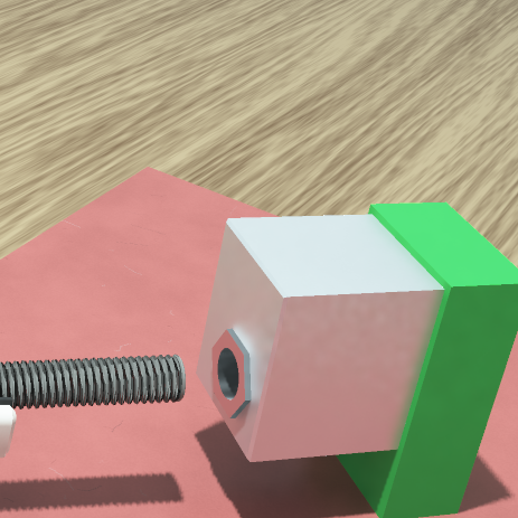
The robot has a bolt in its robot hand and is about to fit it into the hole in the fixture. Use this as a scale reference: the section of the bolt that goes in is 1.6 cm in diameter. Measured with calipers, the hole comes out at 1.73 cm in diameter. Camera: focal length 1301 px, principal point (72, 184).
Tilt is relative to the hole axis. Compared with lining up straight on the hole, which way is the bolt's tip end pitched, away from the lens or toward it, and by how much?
Toward the lens, 3°
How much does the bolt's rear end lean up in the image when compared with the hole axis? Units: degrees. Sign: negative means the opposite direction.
1
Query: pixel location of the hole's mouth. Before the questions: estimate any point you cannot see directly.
(228, 373)
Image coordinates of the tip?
(178, 378)
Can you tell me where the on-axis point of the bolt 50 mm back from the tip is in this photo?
(30, 384)
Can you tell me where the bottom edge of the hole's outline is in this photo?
(230, 399)
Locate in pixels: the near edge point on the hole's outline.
(238, 372)
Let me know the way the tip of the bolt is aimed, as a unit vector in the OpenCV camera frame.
[0.97, -0.01, 0.24]
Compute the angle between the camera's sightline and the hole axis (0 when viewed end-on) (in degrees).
66 degrees
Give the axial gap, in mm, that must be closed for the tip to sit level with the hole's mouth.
18.0 mm
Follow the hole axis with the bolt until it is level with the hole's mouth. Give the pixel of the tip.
(228, 374)
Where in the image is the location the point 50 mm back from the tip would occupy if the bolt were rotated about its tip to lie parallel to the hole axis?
(32, 387)
